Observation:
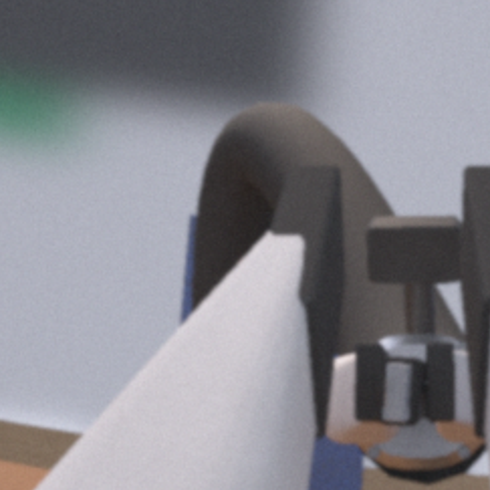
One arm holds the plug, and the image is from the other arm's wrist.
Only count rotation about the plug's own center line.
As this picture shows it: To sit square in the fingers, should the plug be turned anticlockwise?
yes
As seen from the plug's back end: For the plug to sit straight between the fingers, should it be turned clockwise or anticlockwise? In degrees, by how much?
4.5 degrees clockwise
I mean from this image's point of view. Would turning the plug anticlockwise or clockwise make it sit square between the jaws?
anticlockwise
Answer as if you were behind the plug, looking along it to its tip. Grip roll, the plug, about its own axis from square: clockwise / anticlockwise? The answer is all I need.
anticlockwise
